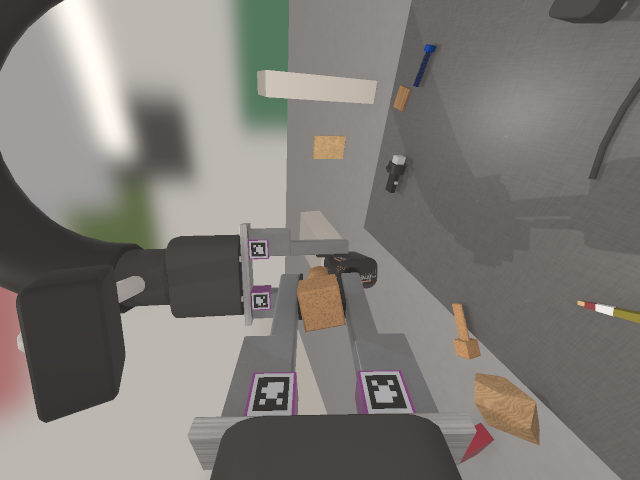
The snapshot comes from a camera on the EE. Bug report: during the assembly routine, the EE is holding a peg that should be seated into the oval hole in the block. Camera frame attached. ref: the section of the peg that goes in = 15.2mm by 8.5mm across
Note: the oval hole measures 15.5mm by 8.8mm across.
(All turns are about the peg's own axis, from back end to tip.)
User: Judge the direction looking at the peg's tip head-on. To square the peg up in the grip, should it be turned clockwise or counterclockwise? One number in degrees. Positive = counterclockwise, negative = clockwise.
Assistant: 10

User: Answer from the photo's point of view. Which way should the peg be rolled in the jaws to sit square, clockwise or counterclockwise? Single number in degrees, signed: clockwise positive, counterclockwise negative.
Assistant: 10

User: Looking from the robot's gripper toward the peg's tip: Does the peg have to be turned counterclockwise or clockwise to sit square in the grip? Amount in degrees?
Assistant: 10° clockwise
